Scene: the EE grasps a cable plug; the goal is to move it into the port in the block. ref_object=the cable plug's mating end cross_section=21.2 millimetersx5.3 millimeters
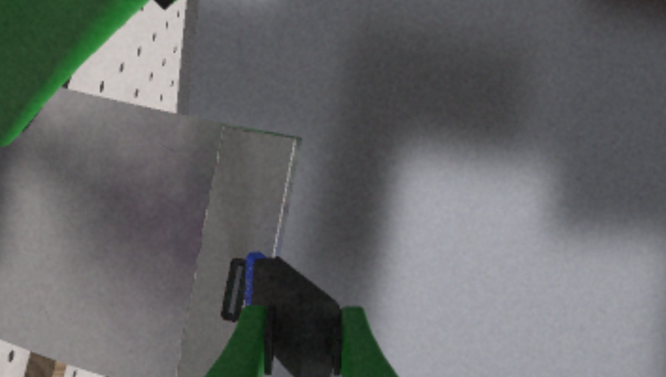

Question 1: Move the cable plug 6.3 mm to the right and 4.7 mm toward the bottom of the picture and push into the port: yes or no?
No. That move goes the wrong way. Swing the cable plug's back end 26° to the left and 14° toward the top of the picture, pivoting on its tip. Twist it 10° clockwise, as seen from its back end. Shift the cable plug 6.3 mm to the left and 4.7 mm toward the bottom of the picture. Then push it straight in.
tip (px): (252, 281)
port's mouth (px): (235, 290)
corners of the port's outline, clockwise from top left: (232, 257), (250, 261), (238, 322), (220, 318)
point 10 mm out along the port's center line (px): (232, 295)
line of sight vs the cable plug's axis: 33°
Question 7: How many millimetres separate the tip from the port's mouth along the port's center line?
Can't tell exactly from nearly end-on: roughly 7 to 28 mm. A look from the side would settle it.
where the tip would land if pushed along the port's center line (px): (254, 277)
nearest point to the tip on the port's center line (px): (232, 295)
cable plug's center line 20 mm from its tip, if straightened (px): (248, 292)
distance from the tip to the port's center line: 7.9 mm
